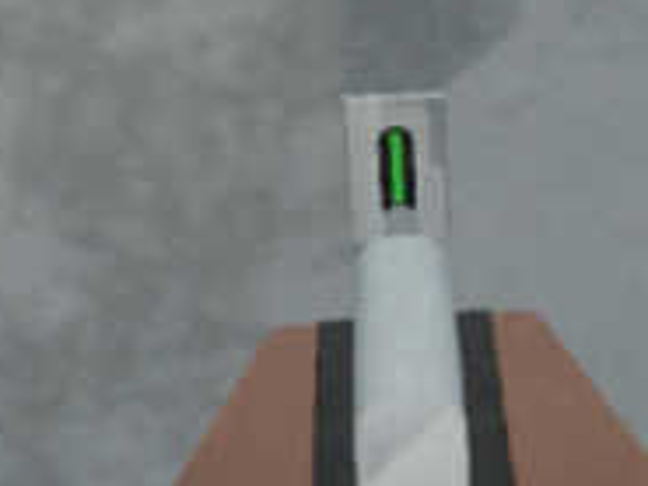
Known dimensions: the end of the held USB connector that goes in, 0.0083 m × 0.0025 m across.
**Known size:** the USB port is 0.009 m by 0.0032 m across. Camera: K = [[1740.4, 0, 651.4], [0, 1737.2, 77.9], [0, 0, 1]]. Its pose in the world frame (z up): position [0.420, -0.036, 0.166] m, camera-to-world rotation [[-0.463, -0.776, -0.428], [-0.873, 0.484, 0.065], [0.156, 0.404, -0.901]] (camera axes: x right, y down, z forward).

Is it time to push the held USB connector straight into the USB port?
Yes. It's lined up and straight, so push it straight in.

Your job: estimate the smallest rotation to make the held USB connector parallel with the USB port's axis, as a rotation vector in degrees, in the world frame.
[0, 0, 0]

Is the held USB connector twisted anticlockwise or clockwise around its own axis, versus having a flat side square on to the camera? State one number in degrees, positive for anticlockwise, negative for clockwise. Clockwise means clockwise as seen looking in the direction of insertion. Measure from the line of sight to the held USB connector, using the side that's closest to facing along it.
0

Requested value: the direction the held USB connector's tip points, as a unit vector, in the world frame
[0.00, 0.00, -1.00]
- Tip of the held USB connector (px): (401, 250)
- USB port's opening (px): (397, 172)
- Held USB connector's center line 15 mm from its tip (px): (406, 355)
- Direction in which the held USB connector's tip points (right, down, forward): [-0.15, -0.41, 0.90]
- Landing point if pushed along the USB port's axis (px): (397, 170)
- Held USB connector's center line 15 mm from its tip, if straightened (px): (407, 355)
